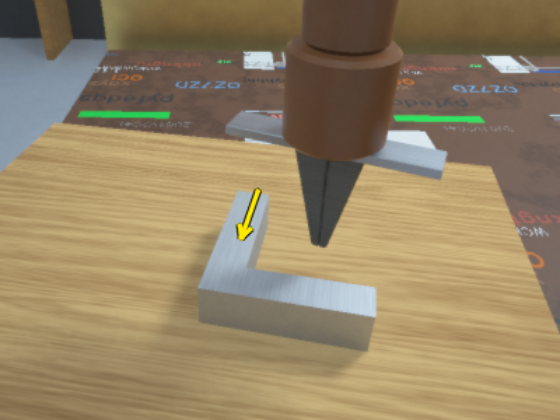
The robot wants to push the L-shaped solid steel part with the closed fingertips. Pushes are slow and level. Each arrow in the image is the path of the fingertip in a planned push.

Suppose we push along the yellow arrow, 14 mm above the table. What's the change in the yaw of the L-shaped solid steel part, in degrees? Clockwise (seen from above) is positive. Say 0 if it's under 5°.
-7

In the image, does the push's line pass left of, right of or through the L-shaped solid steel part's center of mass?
Left of it

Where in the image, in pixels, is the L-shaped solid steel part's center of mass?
[264, 274]

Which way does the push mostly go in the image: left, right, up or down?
down

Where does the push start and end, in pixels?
From [258, 190] to [241, 237]
